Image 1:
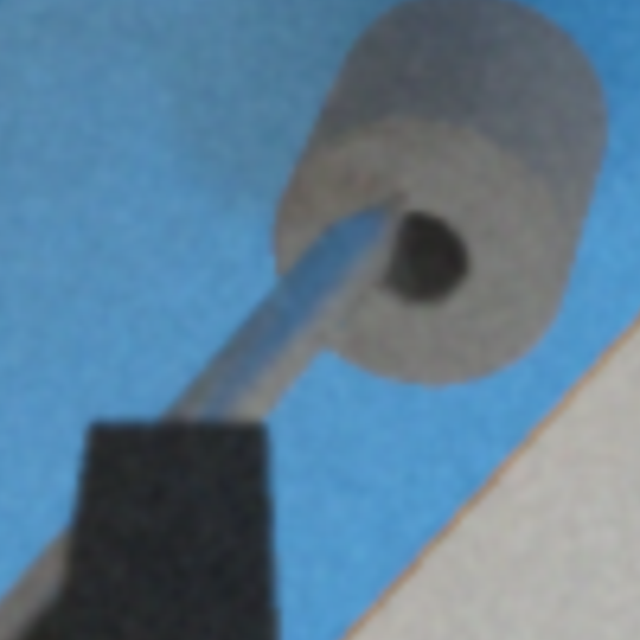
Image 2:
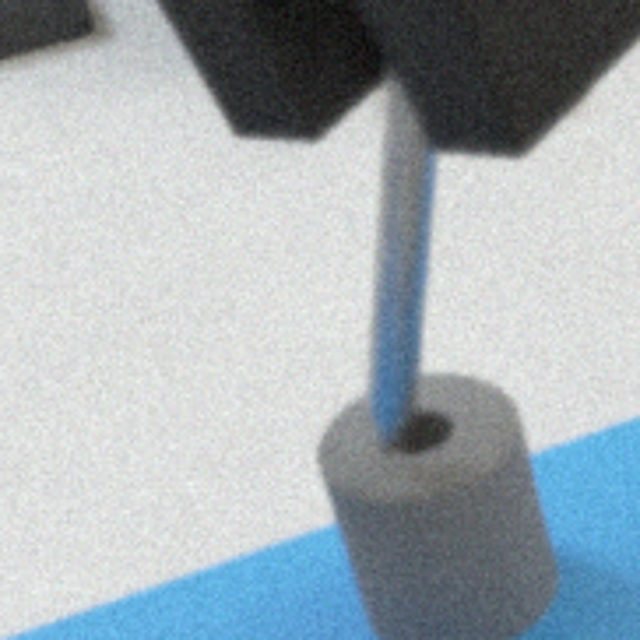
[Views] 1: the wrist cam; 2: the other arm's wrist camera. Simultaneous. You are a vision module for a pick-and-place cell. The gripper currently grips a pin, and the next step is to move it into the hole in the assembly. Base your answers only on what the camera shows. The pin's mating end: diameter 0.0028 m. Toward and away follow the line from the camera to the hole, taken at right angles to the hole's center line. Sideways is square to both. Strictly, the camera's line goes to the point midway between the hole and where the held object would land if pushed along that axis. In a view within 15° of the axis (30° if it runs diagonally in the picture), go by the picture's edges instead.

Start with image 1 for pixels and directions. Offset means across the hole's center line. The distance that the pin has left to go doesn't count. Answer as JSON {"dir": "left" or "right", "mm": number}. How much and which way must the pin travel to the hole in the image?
{"dir": "right", "mm": 1.4}

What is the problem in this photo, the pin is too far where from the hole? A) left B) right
A

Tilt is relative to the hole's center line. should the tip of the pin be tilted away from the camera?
yes

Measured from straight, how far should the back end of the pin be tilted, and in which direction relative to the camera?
10°, toward the camera

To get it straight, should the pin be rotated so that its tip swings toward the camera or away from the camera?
Away from the camera

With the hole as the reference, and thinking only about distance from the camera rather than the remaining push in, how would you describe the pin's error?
Closer to the camera than the target

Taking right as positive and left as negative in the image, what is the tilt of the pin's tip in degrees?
13°

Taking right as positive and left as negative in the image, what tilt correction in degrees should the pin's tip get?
-13°

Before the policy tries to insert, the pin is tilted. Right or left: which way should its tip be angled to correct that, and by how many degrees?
Left, 13 degrees
